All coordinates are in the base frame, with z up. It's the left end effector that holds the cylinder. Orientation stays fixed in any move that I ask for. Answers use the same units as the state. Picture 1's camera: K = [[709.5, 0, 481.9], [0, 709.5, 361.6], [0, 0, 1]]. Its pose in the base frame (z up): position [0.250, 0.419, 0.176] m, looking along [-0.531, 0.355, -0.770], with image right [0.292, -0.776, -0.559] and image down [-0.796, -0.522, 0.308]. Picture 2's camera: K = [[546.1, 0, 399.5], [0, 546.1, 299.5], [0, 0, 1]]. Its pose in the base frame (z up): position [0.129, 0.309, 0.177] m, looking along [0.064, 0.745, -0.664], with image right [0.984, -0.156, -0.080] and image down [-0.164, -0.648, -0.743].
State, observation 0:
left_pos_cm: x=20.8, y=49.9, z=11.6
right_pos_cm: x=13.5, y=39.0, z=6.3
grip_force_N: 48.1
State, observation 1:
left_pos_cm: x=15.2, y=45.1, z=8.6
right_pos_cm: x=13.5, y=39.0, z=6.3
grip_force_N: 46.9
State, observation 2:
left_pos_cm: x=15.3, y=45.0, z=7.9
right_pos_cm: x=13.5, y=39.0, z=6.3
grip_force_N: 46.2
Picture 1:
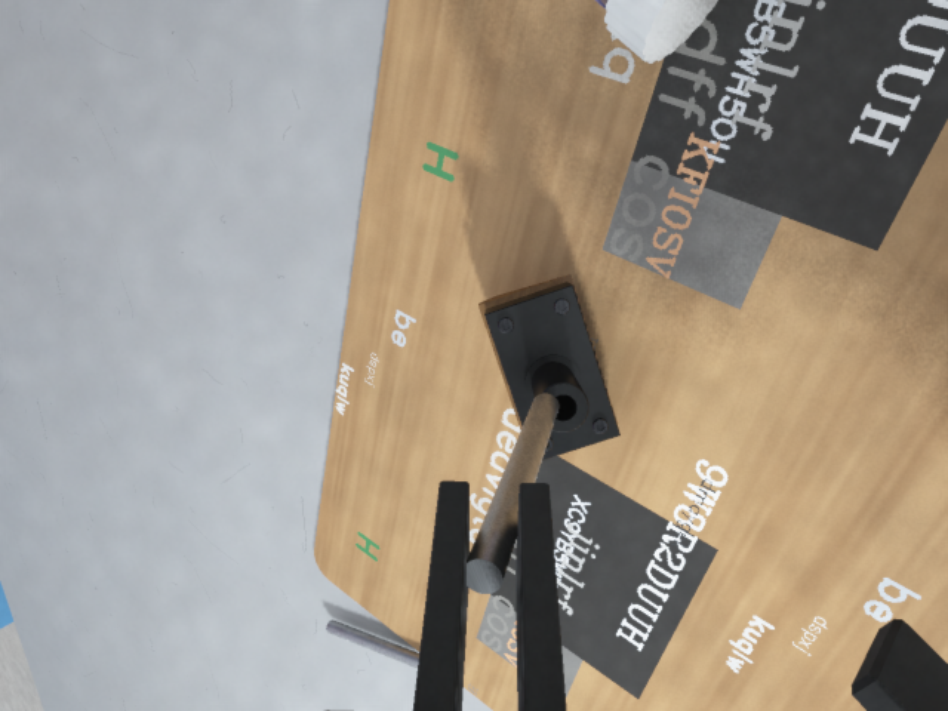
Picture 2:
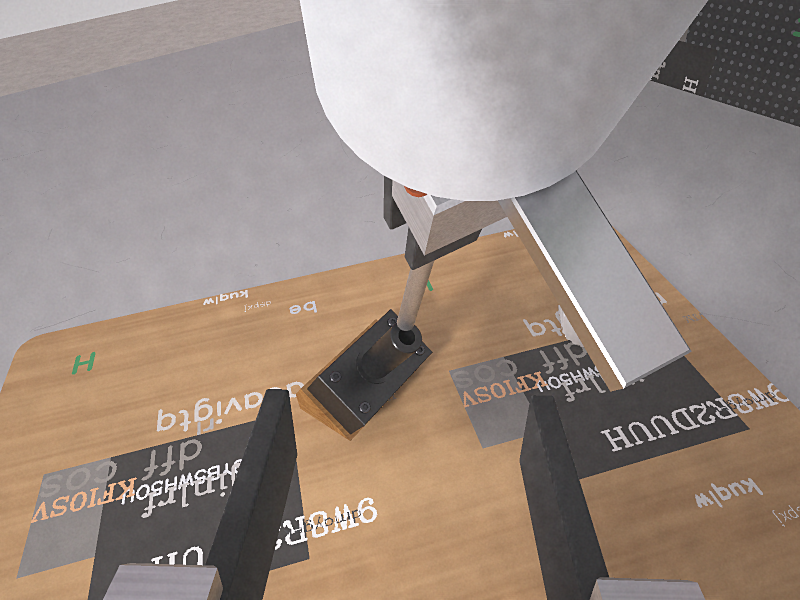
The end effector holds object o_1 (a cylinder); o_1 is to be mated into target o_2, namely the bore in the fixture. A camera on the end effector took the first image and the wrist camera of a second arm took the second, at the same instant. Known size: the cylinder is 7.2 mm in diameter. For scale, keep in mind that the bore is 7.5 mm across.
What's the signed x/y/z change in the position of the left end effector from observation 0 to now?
x=-5.5, y=-4.9, z=-3.7

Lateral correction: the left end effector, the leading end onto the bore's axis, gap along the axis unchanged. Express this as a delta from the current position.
x=0.1, y=-0.4, z=-0.2

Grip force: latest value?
46.2 N
